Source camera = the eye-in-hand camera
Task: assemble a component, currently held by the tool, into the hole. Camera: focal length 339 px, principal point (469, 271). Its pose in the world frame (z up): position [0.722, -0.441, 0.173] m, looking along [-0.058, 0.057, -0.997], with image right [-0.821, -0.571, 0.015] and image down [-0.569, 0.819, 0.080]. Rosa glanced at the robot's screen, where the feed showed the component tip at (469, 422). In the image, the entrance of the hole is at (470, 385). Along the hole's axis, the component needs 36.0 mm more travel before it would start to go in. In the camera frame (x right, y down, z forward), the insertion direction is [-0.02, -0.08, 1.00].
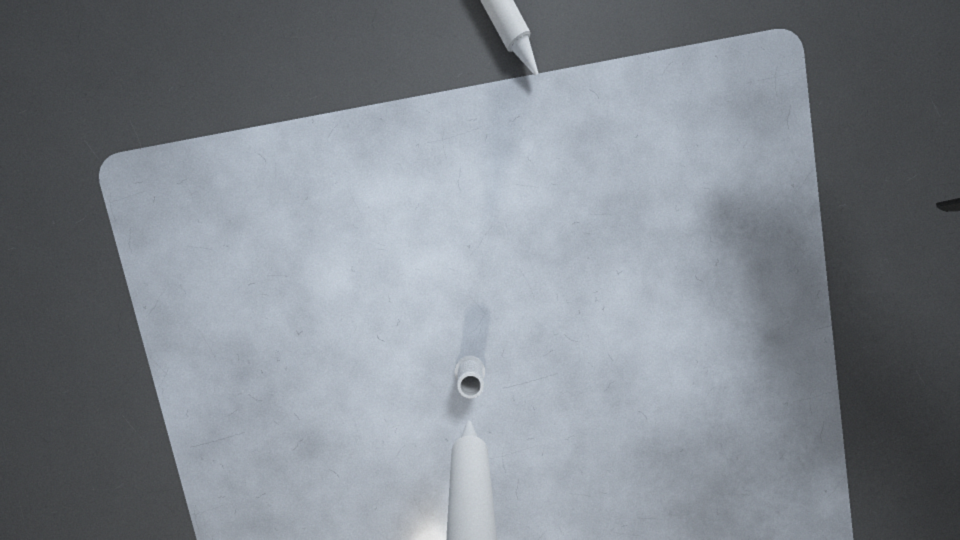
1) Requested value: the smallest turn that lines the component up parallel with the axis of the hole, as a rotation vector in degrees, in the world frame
[3, 2, 0]
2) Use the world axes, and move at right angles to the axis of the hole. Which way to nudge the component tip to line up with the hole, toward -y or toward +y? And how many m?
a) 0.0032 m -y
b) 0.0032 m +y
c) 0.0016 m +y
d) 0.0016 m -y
a
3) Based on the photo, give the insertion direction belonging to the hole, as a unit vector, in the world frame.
[0.00, 0.00, -1.00]
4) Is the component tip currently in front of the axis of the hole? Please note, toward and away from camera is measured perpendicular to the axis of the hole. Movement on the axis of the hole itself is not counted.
no
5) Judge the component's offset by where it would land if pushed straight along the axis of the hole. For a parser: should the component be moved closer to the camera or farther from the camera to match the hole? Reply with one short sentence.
It should be moved closer to the camera.
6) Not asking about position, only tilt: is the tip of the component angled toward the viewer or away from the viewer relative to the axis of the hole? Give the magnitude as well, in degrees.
4 degrees toward
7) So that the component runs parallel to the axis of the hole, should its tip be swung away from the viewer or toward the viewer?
away
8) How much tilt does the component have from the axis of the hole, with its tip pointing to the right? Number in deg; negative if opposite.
0
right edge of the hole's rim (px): (480, 385)
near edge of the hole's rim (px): (470, 375)
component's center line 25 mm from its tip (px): (469, 458)
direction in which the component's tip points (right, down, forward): [-0.01, -0.14, 0.99]
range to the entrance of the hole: 21.0 cm
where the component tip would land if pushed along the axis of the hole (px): (468, 390)
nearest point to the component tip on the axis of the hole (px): (472, 416)
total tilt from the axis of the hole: 4 degrees
